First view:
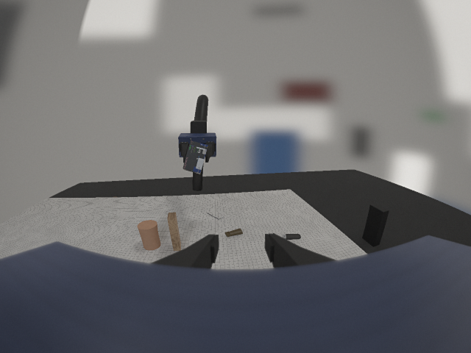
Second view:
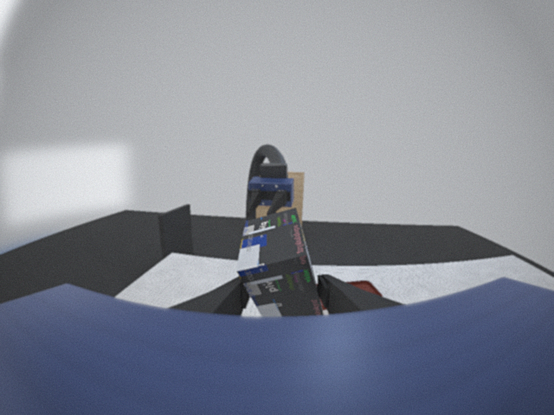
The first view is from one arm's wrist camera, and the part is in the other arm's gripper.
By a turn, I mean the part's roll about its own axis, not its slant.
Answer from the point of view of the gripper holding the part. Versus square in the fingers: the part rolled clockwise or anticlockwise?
anticlockwise

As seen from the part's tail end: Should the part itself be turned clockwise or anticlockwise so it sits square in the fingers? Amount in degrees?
15° clockwise

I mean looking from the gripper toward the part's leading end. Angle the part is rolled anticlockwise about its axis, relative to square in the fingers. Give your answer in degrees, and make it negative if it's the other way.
15
